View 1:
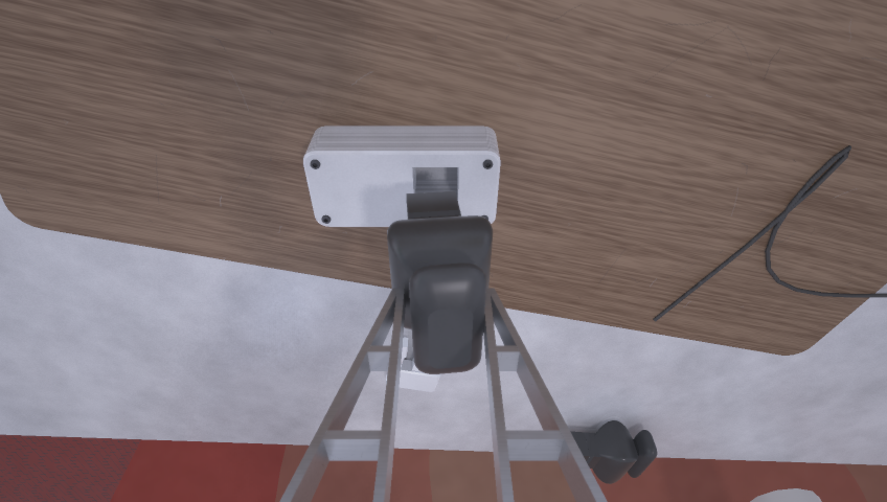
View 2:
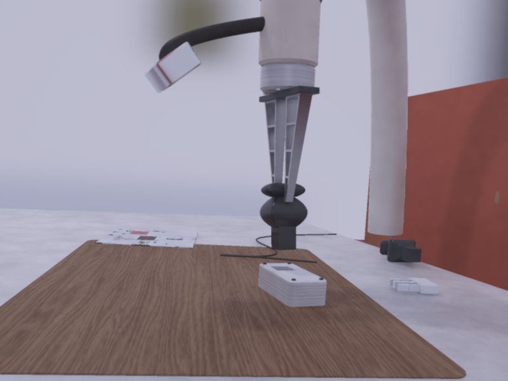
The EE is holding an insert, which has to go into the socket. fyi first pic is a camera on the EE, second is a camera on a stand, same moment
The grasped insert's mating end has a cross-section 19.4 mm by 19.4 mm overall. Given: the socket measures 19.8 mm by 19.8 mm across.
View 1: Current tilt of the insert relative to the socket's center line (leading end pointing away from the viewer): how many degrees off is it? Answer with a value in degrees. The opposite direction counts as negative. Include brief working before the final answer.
If it were straight, the insert would be seen about 36° from end-on
It's seen about 34° from end-on
Its tail end leans 36 - 34 = 2° toward the viewer, so its leading end points away from the viewer
Answer: +2
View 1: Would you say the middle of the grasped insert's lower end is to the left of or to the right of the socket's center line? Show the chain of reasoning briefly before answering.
Leading end at (431, 211), socket at (435, 187)
Gap along the axis ≈ 20.3 mm
Pushed straight in, it lands at (432, 184)
Its miss has a component of 3.9 px to the left
Scale that way ≈ 2.29 px/mm
Offset = 3.9 / 2.29 = 1.7 mm
Answer: left
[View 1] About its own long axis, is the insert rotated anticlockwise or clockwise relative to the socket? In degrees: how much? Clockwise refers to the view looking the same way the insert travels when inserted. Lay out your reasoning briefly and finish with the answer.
Across its leading end, its midline runs from (408, 213) to (453, 210)
Matched to the socket, that would run from (408, 213) to (453, 210)
So it's rolled about 0°
Answer: 0°
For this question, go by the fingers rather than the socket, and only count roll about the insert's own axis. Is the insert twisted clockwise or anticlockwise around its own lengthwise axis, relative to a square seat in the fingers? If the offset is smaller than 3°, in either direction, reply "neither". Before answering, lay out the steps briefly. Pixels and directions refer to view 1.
Across its leading end, its midline runs from (408, 213) to (453, 210)
Square in the fingers, that would run from (408, 213) to (453, 210)
So it's rolled about 0°
Answer: neither
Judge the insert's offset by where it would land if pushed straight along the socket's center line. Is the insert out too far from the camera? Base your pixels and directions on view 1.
No
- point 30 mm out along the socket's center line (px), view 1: (434, 229)
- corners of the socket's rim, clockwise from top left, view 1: (412, 167), (458, 167), (458, 205), (414, 205)
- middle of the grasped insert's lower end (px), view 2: (283, 249)
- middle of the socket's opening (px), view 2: (282, 268)
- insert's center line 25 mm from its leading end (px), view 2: (283, 224)
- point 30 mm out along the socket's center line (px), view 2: (284, 239)
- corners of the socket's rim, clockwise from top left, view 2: (270, 266), (287, 266), (295, 270), (277, 270)
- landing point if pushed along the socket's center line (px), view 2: (282, 268)
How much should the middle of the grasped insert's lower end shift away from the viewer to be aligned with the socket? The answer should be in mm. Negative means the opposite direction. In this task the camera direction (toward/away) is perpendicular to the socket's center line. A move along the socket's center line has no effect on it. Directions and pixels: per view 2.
+2.1
